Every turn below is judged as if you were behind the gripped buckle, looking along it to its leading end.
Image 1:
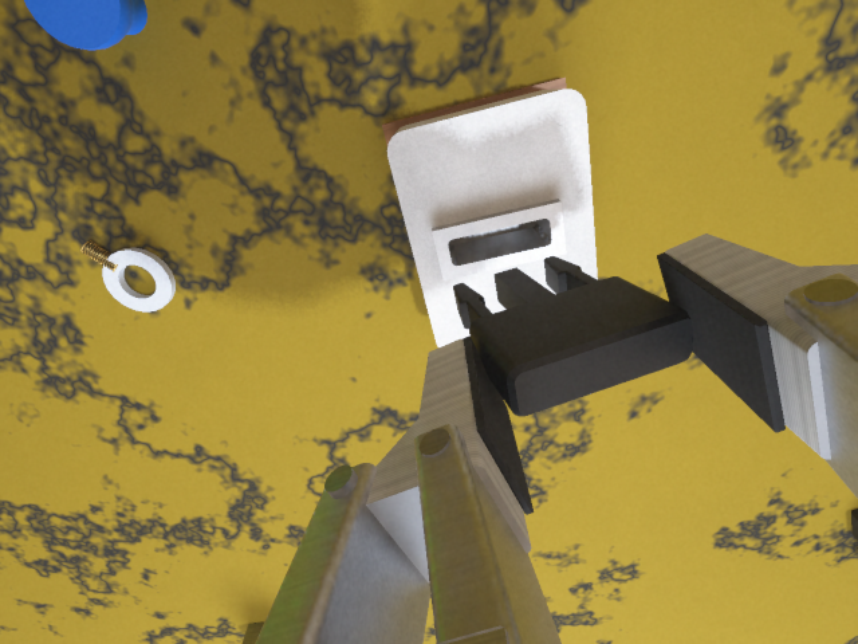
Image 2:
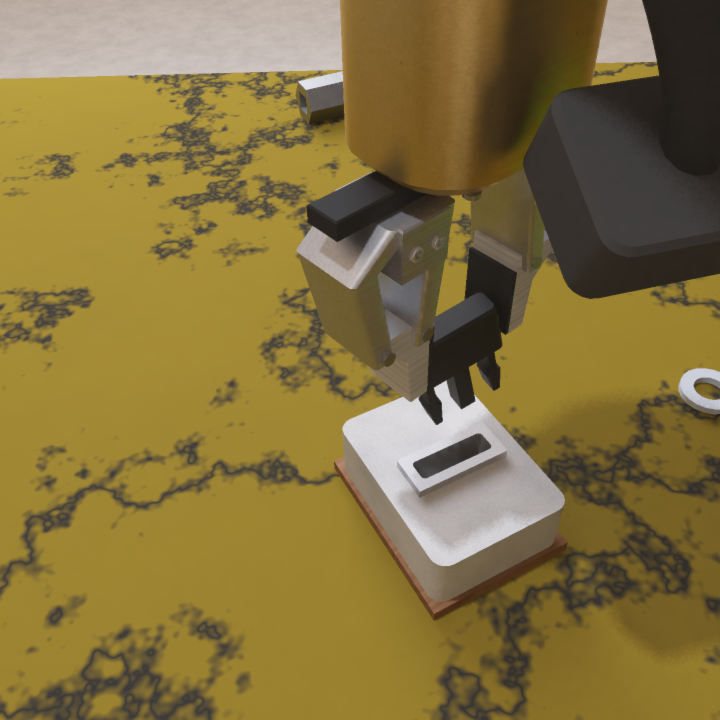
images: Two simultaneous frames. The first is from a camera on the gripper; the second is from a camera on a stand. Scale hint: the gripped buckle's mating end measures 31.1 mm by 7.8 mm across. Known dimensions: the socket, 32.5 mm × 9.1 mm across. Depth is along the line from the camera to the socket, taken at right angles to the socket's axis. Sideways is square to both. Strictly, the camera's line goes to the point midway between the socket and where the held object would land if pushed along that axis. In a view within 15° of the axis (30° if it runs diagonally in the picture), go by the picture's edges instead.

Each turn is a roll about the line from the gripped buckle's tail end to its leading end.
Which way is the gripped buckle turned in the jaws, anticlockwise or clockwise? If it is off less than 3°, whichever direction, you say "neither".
Clockwise
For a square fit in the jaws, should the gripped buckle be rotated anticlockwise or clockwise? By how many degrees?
Anticlockwise, 15°
